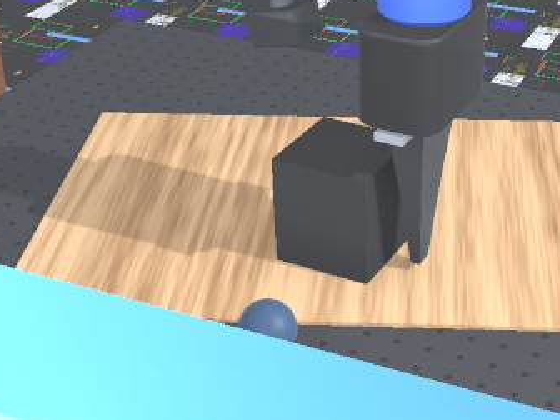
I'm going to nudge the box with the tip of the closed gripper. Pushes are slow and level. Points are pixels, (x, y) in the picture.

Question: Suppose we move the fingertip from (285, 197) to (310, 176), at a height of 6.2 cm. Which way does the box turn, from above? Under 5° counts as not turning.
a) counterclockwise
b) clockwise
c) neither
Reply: b
